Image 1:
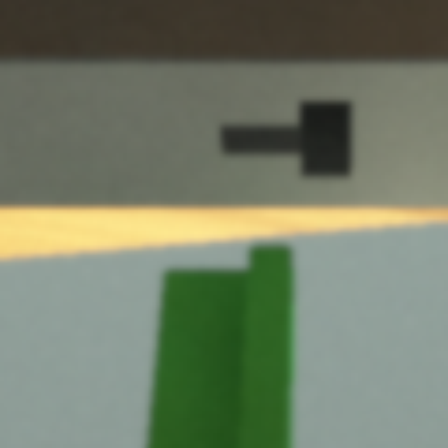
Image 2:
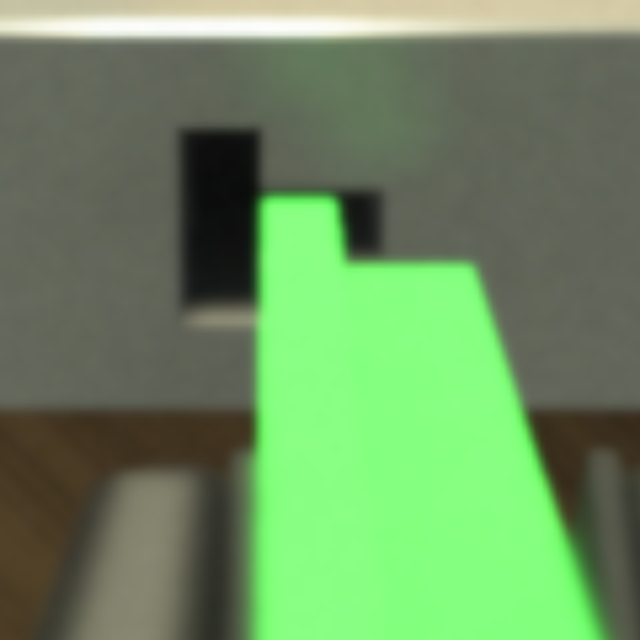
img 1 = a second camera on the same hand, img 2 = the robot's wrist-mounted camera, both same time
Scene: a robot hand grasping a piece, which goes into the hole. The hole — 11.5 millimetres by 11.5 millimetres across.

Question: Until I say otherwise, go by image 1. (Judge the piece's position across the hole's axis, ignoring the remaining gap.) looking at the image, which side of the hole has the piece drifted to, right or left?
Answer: left
